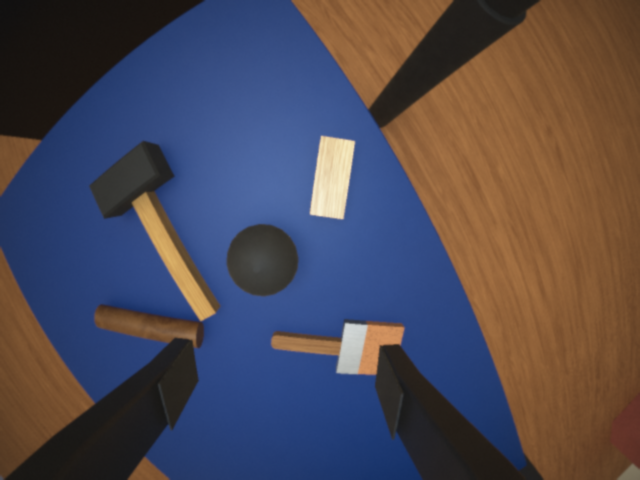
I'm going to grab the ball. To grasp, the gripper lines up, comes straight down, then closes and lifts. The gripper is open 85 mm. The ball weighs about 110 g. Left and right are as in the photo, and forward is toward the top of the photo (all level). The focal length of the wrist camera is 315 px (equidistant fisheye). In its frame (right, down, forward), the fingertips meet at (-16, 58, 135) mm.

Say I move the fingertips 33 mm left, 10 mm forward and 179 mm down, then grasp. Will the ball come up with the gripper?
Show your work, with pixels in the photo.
Open fingertips: (222, 258) and (306, 260)
Their height above the table: 34 mm
Way in: clear.
The fingers overlap it by 38 mm from their tips.
Width at the pads: 71 mm
Once gripped, the pads press on it head-on.
Weight: about 110 g
Center of mass: (262, 260), 1 mm horizontally from the middle of where it's gripped
The pads can hold that.
Answer: Yes.
